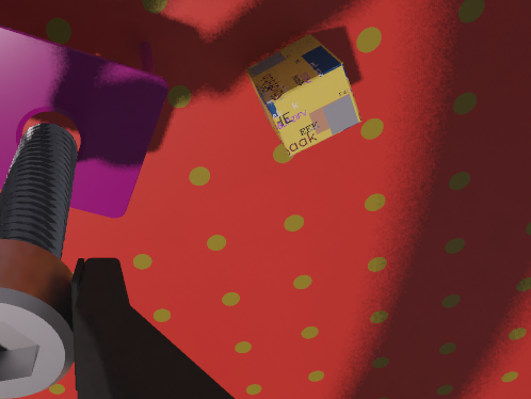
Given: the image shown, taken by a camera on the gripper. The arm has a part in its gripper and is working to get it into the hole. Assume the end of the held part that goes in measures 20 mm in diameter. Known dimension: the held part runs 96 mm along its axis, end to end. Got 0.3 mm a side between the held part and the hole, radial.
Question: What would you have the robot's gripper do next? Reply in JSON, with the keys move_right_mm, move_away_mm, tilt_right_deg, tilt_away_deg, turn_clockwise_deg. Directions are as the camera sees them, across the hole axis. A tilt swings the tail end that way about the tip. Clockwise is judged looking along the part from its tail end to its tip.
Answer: {"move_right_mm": 0.0, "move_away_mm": -0.1, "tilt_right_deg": 0, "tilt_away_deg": 0, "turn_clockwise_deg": 0}

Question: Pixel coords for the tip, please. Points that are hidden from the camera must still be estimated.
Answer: (48, 148)

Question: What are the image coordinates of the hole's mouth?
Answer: (51, 140)

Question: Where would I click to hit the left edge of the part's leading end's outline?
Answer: (22, 141)

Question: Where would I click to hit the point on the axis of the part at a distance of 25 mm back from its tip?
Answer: (40, 183)

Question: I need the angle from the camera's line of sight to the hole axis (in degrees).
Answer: 24.6

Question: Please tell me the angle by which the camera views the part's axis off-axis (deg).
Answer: 25.5

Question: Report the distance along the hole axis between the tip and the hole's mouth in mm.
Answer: 6.9 mm

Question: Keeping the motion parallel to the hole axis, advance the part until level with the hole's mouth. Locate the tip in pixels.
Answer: (51, 140)

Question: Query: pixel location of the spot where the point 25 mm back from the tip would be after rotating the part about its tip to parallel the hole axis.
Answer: (40, 183)
